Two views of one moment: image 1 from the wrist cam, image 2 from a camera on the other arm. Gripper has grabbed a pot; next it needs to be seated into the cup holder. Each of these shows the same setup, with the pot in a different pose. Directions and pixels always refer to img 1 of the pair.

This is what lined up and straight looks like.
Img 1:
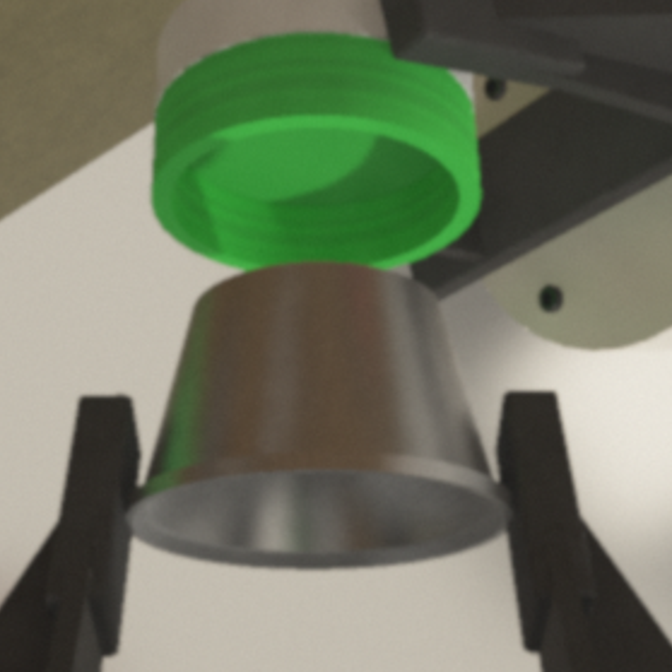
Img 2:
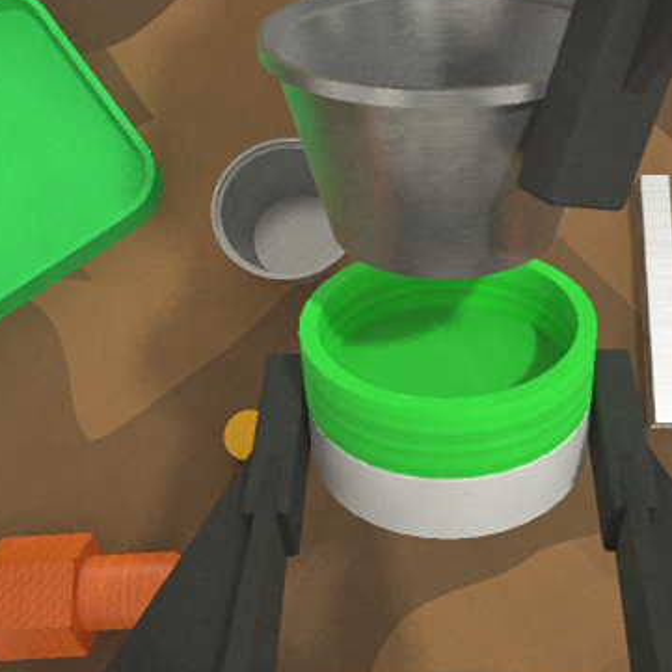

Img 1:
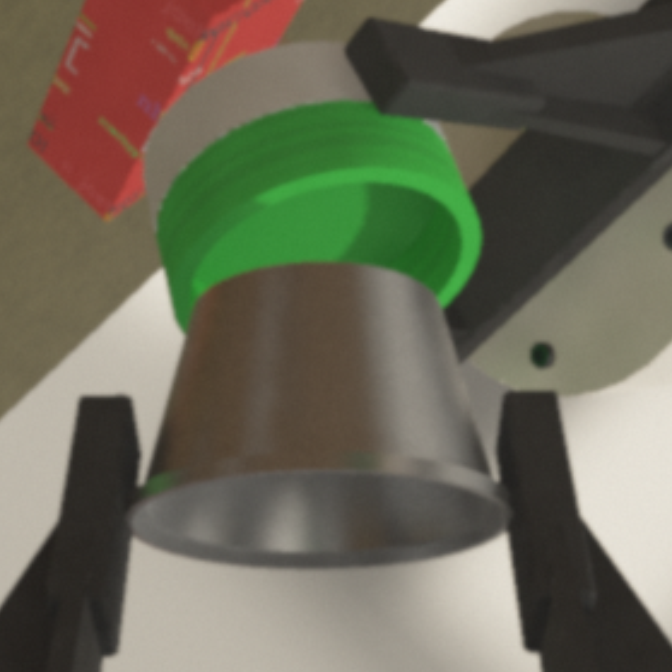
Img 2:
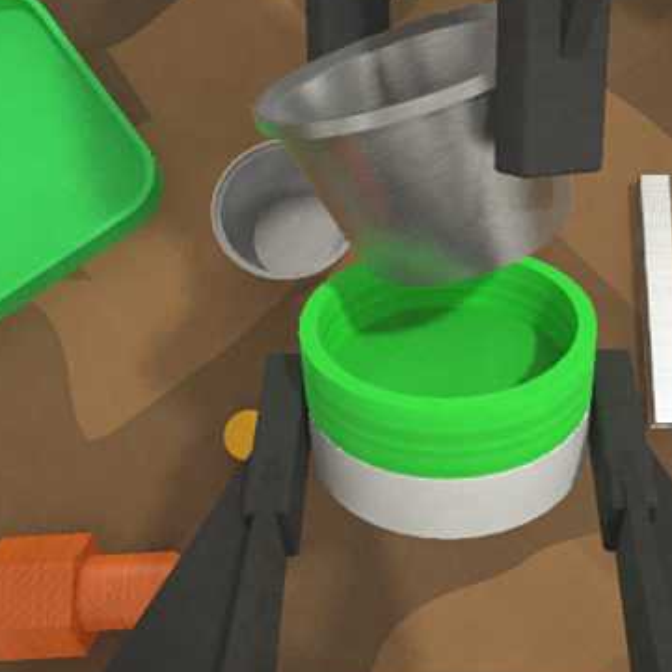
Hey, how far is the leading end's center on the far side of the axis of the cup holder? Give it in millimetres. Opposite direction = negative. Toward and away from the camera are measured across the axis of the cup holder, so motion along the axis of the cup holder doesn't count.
-7.3
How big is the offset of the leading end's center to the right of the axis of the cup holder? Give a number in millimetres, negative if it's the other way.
-3.1
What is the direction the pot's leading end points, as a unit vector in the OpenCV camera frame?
[-0.01, -0.91, 0.42]

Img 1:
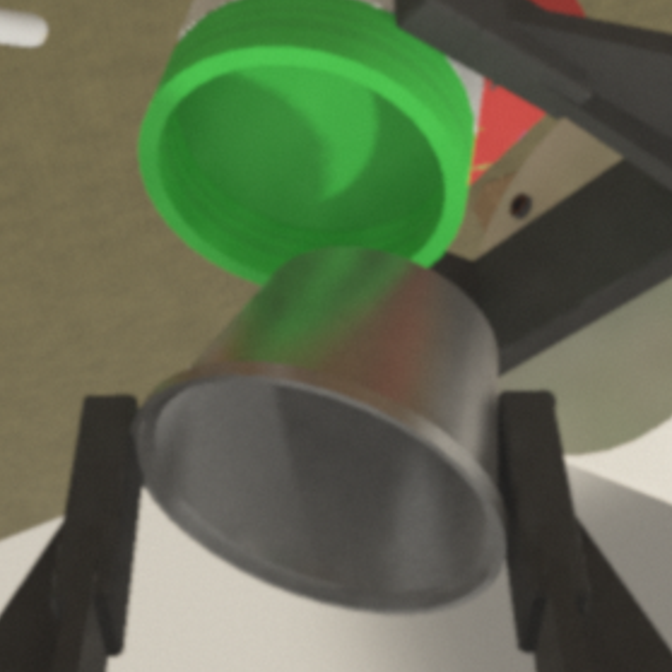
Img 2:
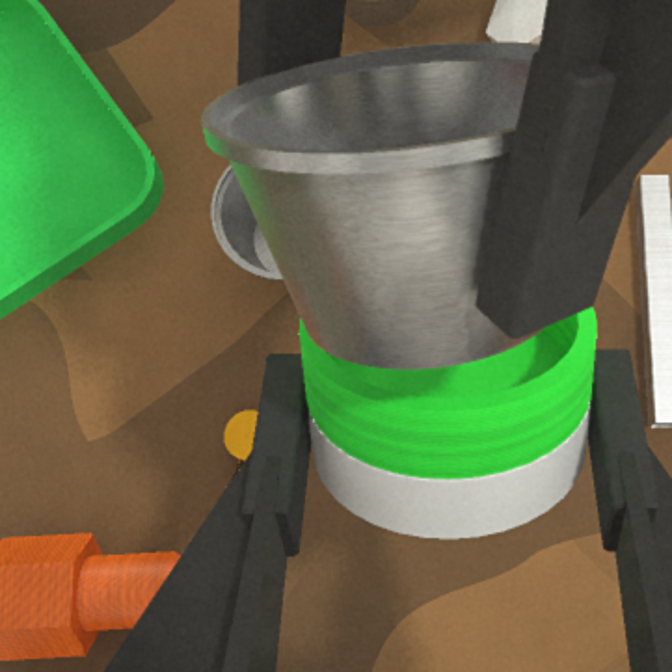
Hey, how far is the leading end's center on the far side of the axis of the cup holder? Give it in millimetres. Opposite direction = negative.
10.4
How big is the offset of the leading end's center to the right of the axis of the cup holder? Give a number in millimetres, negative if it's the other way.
14.6
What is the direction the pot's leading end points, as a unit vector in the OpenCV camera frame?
[0.32, -0.71, 0.63]

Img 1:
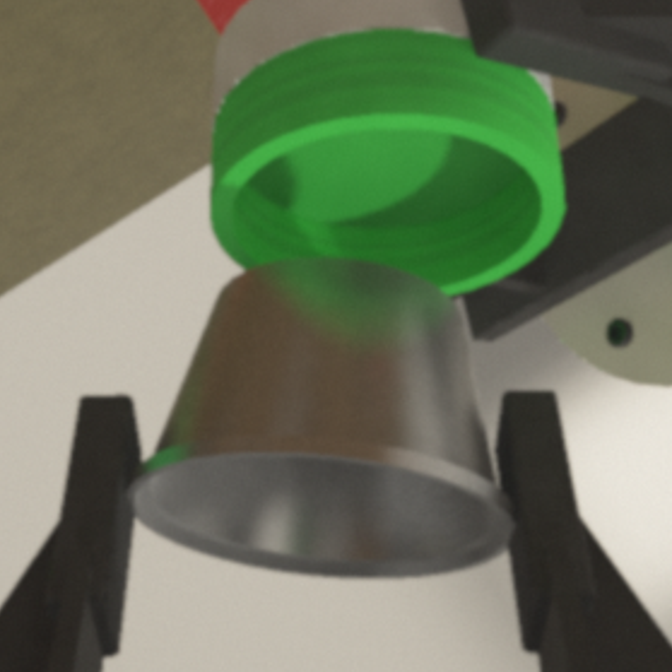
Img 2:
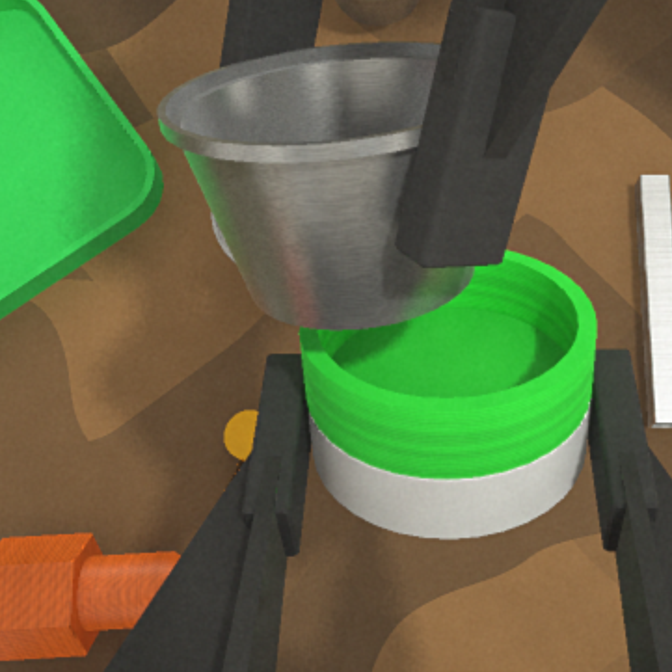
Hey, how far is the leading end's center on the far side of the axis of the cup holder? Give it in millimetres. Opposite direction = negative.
10.3
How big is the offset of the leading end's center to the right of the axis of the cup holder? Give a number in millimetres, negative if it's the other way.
-6.5
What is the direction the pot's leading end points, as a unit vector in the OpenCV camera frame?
[0.09, -0.88, 0.46]

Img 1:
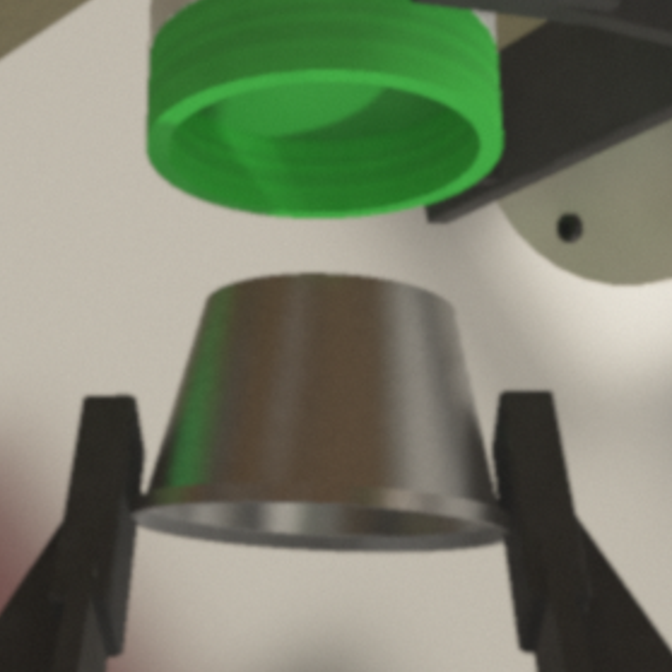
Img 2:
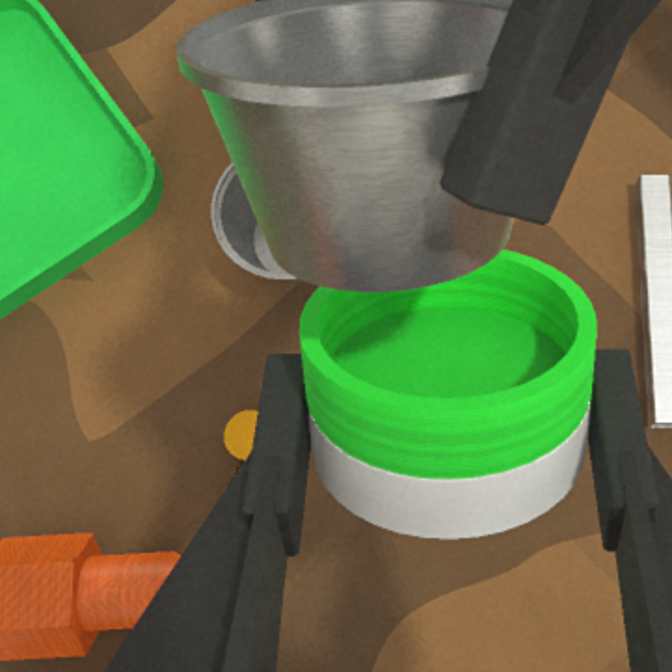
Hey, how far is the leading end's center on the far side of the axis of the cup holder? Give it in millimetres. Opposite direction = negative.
9.7
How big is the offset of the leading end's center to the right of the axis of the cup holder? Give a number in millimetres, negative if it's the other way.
0.5
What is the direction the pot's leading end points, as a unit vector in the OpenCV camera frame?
[0.05, -0.95, 0.30]

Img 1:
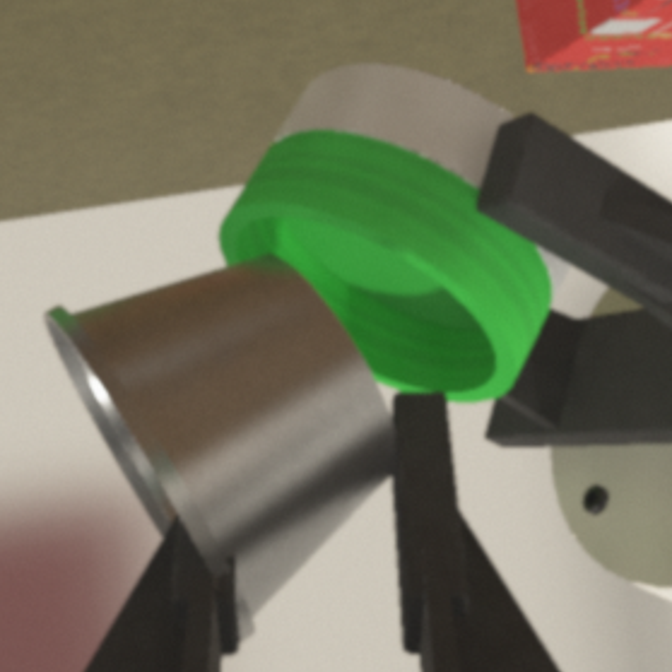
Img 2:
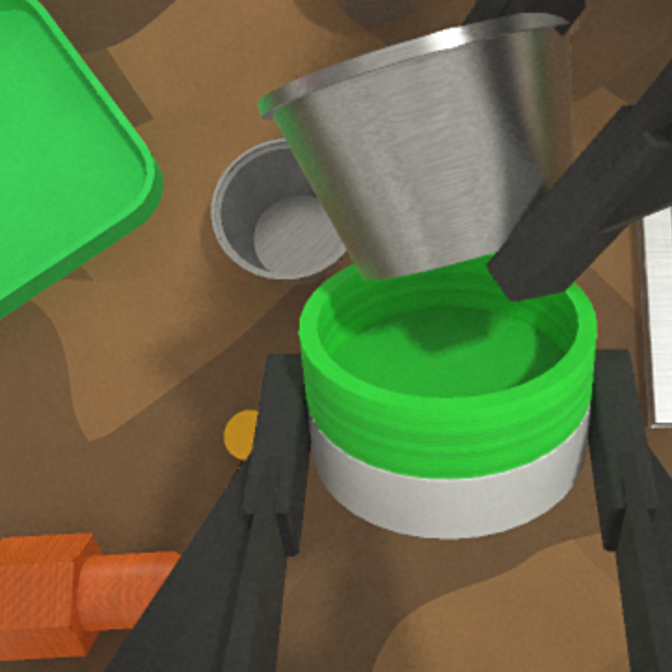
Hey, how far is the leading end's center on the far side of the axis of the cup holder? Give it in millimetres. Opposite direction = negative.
-3.8
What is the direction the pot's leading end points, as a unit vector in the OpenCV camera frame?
[0.83, -0.49, 0.25]
